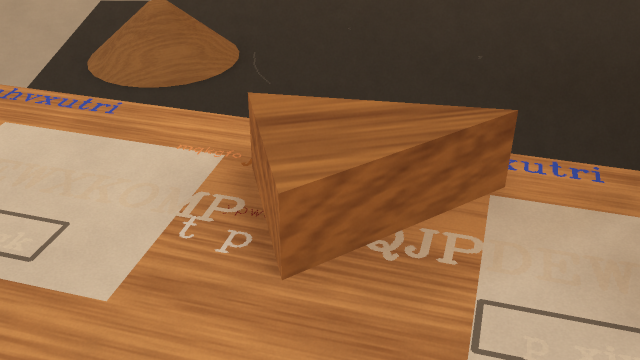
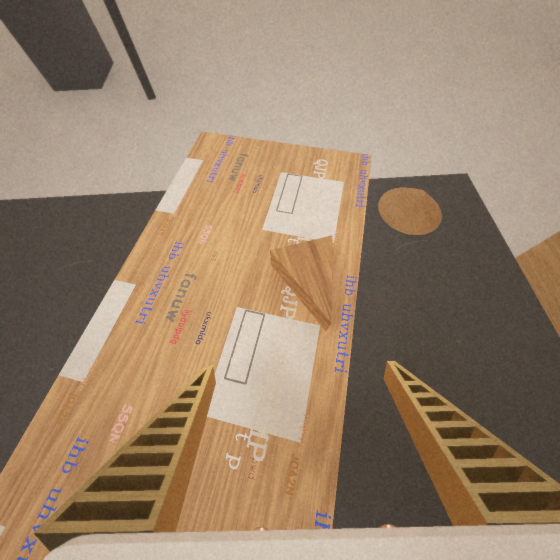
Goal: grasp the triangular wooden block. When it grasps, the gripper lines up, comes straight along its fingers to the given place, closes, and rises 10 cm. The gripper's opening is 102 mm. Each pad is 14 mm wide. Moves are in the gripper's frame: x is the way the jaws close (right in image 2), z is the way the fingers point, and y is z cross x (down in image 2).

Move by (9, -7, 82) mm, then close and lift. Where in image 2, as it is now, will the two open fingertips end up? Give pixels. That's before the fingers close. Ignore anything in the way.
(245, 297) and (359, 295)

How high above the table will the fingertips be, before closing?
18 mm

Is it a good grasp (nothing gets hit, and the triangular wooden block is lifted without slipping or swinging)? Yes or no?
Yes

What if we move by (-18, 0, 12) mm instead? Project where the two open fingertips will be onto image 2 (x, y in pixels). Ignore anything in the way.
(191, 360) and (350, 357)

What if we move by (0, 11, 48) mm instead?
(230, 338) and (359, 335)

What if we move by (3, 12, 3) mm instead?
(222, 385) and (384, 381)
